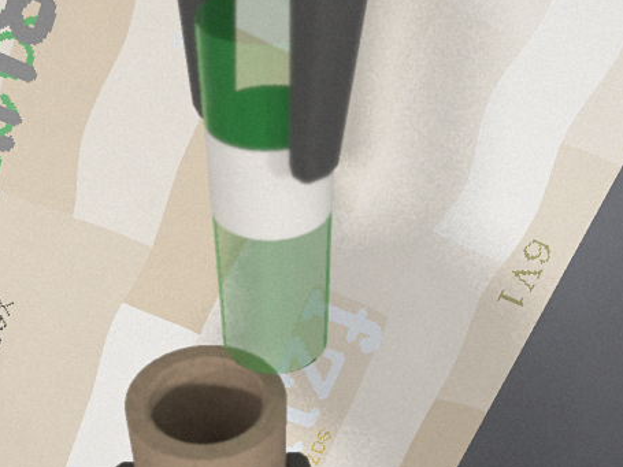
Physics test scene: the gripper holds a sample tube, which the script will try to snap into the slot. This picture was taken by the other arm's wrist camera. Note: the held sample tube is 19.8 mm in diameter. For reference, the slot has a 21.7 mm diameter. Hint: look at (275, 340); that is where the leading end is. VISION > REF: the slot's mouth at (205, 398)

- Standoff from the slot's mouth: 6.2 mm
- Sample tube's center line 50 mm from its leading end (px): (268, 92)
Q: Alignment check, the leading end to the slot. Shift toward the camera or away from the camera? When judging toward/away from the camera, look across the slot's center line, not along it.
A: Toward
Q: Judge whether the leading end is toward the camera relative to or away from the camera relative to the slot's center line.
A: Away
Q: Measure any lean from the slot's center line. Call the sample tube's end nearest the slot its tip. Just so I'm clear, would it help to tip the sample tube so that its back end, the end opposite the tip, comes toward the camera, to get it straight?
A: No
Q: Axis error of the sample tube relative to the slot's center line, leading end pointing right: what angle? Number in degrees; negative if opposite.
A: 1
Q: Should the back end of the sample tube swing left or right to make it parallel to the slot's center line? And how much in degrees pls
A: Right, 1°
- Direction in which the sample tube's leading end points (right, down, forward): [0.05, 0.68, 0.73]
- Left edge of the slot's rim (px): (148, 400)
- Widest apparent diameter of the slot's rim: 115 px
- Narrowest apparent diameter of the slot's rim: 81 px
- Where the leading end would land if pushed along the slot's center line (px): (275, 364)
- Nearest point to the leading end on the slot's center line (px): (203, 374)
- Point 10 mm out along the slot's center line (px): (202, 359)
